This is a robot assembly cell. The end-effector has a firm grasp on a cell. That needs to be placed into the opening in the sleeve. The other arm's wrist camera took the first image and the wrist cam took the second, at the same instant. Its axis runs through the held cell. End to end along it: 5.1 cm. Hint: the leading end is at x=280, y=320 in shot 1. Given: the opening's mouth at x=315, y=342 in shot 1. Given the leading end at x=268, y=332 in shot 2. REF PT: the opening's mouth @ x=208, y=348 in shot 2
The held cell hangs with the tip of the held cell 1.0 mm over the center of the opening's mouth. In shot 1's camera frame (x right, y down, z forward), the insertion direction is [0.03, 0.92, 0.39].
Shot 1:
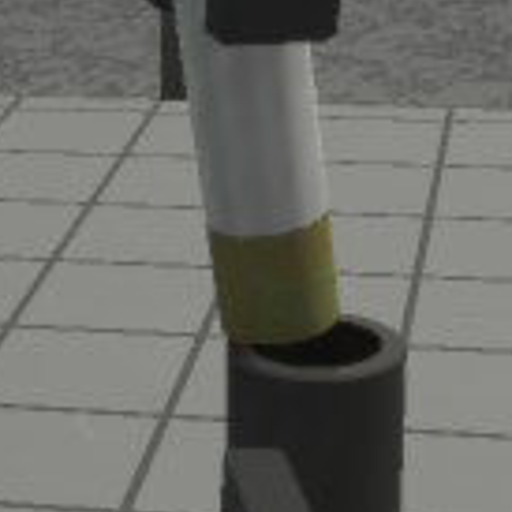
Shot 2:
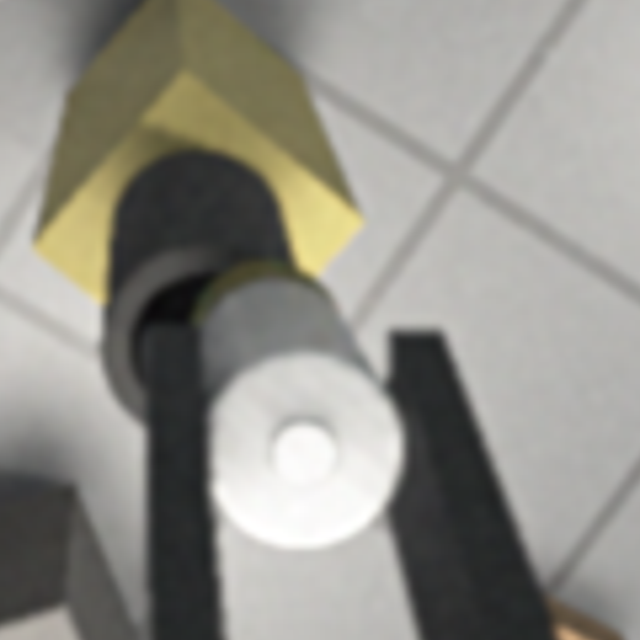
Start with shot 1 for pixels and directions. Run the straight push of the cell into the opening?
Not yet. Swing the cell's back end 6.9 degrees to the right and 4.0 degrees further from the camera, pivoting on its leading end. Move the cell 4.2 mm to the right and 4.3 mm nearer to the camera. Then guide it straight in.
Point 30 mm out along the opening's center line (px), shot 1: x=319, y=93
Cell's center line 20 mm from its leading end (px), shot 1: x=260, y=164
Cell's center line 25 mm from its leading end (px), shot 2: x=283, y=383
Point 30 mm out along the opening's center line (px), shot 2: x=219, y=461
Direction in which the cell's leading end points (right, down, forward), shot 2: [-0.06, -0.14, 0.99]
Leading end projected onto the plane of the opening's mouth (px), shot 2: x=267, y=329
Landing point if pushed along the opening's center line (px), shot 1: x=280, y=328
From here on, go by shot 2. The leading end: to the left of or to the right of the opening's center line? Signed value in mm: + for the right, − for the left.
5.9
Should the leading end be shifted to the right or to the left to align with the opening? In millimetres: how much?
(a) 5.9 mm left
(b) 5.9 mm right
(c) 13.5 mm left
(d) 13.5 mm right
a
